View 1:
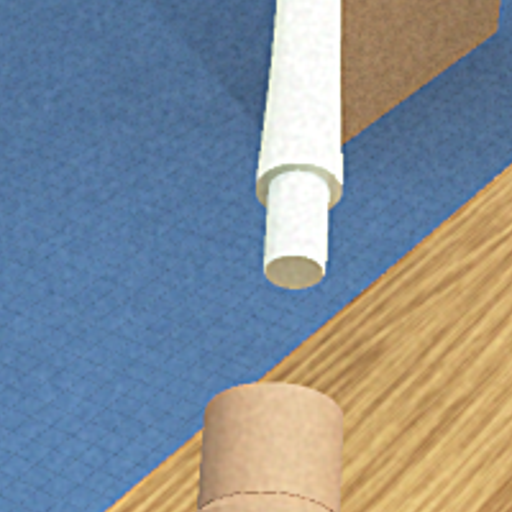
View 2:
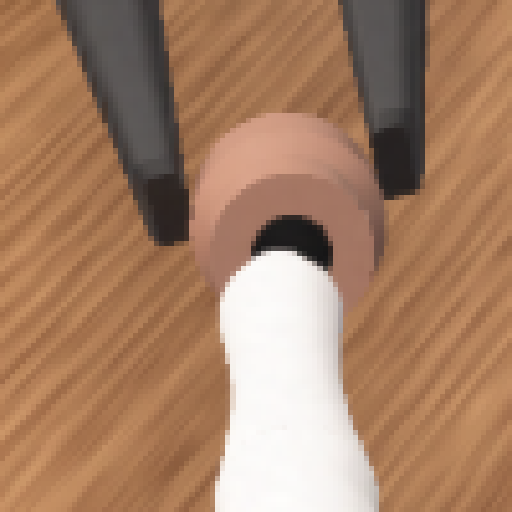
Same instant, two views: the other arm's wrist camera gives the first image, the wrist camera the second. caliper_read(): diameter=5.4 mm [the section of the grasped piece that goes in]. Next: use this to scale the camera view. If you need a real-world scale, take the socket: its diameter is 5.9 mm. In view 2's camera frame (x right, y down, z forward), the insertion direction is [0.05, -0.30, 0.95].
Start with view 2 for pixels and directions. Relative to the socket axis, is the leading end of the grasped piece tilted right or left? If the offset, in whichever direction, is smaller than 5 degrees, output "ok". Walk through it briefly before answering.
Leading end at [279, 291]
50 mm back along its center line: [294, 481]
If it were straight, that would be at [294, 481]
The difference has a component of 0.0 px right
At about 20.63 px/mm, that's 0.0 / 20.63 = 0.0 mm
Its tail end leans asin(0.0 / 50) = 0° that way
Final answer: ok
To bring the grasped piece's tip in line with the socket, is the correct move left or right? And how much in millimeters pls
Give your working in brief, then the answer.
Leading end at [279, 291], socket at [291, 255]
Gap along the axis ≈ 14.3 mm
Pushed straight in, it lands at [275, 253]
Its miss has a component of 15.7 px left
Scale that way ≈ 14.19 px/mm
Offset = 15.7 / 14.19 = 1.1 mm
Final answer: 1.1 mm right
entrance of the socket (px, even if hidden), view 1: [273, 417]
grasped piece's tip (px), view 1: [294, 272]
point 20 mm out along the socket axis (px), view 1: [284, 220]
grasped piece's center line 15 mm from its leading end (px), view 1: [301, 133]
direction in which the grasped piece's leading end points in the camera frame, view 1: [-0.08, 0.93, -0.37]
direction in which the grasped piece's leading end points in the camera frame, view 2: [0.05, -0.30, 0.95]
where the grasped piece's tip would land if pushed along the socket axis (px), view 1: [286, 416]
